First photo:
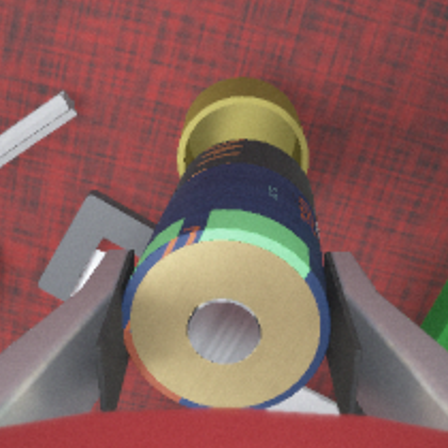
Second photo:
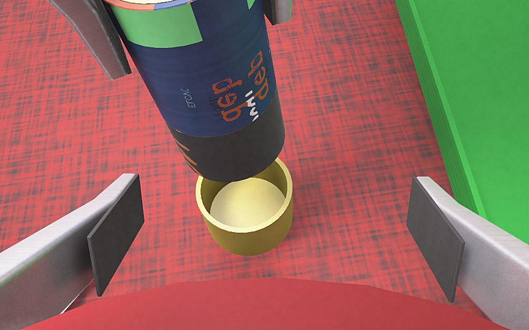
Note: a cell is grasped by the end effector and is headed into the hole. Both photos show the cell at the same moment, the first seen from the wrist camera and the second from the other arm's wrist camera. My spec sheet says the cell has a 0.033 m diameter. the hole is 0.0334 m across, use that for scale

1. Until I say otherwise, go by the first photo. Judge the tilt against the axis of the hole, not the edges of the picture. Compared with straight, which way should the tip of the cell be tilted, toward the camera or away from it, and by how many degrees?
Toward the camera, 5°
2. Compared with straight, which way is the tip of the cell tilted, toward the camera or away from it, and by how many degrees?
Away from the camera, 5°
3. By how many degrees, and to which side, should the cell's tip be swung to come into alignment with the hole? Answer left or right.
3 degrees, left
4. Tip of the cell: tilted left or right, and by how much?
Right by 3°
